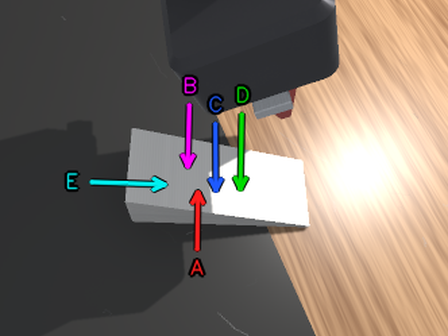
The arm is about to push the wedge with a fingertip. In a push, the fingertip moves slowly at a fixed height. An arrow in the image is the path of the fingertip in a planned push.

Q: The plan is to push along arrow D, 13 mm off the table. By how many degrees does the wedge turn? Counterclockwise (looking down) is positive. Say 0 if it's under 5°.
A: -33
